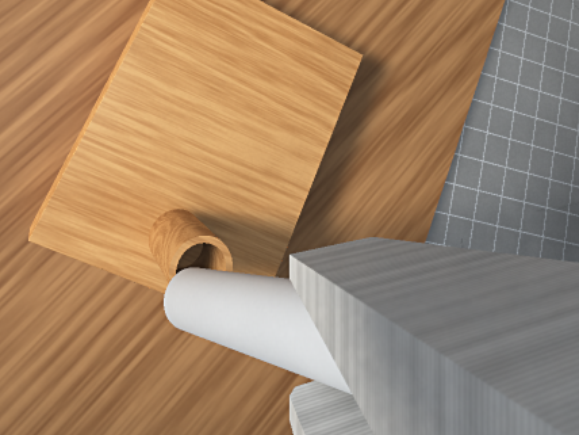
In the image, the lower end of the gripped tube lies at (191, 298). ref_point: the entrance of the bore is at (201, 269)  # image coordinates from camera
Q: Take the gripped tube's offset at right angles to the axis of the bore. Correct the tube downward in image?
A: No

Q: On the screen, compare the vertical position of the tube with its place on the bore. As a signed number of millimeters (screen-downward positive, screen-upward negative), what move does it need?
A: -0.7 mm

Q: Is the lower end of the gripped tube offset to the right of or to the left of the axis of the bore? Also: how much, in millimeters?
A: 5.1 mm left

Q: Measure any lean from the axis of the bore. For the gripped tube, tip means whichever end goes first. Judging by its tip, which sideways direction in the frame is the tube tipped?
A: Left

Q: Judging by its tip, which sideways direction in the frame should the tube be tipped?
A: Right

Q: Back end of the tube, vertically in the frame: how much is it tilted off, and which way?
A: 11°, up

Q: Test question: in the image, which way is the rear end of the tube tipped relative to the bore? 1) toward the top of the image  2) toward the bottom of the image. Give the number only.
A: 1
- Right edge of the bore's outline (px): (226, 267)
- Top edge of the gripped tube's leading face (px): (190, 267)
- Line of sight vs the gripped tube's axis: 20°

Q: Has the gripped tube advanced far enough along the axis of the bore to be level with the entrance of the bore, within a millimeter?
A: No
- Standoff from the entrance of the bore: 15.1 mm
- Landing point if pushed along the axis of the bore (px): (177, 275)
